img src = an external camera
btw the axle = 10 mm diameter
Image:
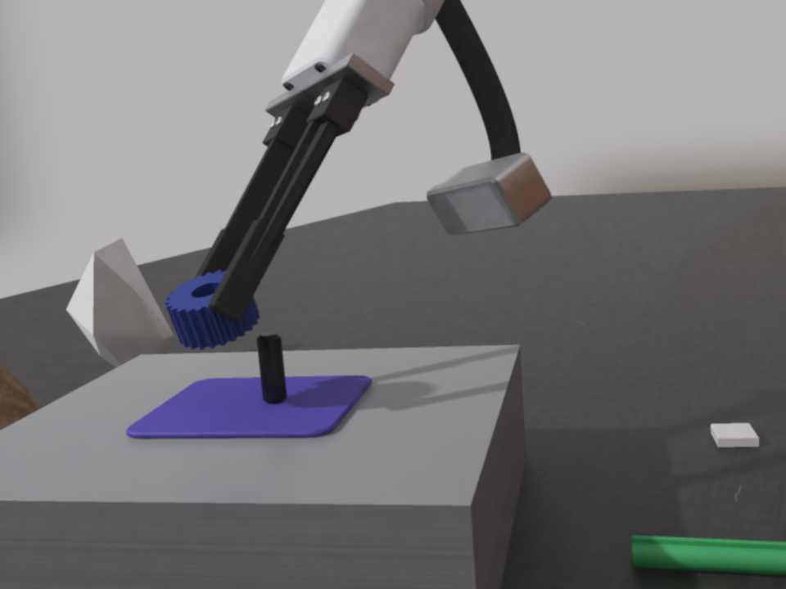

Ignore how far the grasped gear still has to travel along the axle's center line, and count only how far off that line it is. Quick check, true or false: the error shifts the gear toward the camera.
True
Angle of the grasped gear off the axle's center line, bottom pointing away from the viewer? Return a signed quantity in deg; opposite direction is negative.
15.2
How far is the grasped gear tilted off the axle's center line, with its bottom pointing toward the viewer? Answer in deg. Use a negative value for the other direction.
-15.2
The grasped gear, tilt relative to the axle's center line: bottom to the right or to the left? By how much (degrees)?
Right, 11.7°
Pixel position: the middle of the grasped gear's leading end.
(219, 327)
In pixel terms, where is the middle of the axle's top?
(268, 333)
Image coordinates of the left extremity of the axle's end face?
(259, 334)
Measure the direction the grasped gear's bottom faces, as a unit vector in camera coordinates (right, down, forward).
[0.23, 0.87, 0.45]
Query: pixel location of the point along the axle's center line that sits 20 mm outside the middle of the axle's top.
(263, 285)
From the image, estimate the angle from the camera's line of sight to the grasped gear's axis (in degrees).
64.7°
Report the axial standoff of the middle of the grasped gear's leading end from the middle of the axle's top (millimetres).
5.5 mm
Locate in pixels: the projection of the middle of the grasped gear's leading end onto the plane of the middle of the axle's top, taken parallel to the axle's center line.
(221, 340)
